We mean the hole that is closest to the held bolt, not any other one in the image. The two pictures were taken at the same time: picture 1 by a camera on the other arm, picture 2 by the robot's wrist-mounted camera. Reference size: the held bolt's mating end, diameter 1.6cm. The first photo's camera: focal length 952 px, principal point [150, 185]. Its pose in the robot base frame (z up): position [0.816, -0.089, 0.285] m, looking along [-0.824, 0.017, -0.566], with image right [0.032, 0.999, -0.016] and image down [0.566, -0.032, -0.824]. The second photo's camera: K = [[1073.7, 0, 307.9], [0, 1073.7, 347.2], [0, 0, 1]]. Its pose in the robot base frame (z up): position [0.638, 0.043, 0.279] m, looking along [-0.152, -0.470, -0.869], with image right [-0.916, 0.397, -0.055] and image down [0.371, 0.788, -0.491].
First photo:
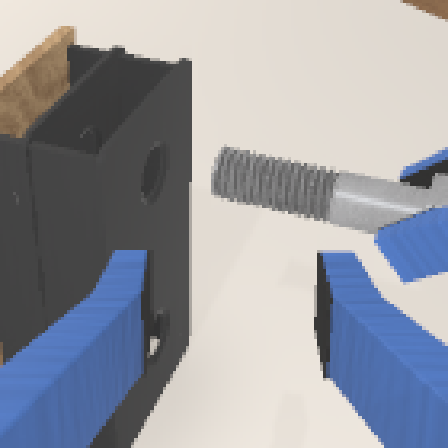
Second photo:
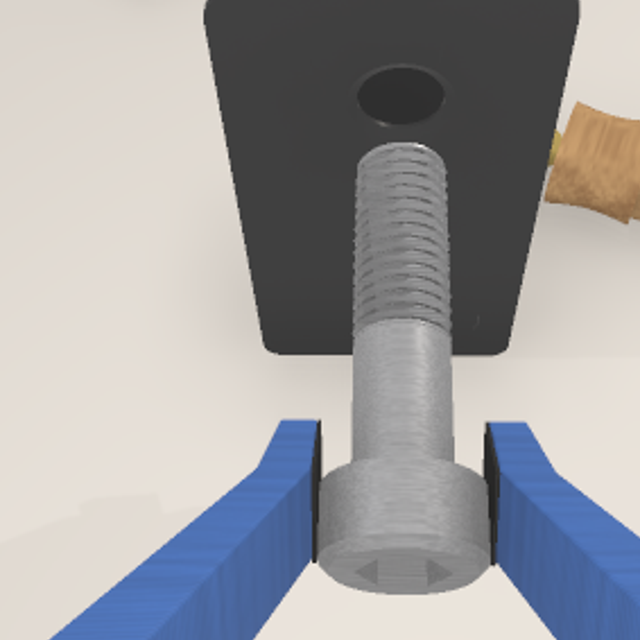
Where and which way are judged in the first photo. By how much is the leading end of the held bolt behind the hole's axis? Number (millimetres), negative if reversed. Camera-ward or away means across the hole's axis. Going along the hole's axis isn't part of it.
-3.7

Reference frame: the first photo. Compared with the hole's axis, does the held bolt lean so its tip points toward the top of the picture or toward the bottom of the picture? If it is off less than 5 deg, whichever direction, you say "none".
none
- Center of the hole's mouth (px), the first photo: [155, 173]
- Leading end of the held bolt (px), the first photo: [219, 171]
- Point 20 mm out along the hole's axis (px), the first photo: [216, 187]
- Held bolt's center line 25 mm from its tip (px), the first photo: [301, 189]
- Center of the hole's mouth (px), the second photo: [400, 103]
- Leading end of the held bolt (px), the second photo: [400, 169]
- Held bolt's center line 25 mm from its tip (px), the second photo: [401, 289]
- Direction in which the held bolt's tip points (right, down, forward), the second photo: [0.04, -0.87, 0.49]
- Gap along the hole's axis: 20.8 mm
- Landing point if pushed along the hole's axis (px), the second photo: [400, 80]
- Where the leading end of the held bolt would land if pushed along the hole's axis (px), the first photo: [154, 156]
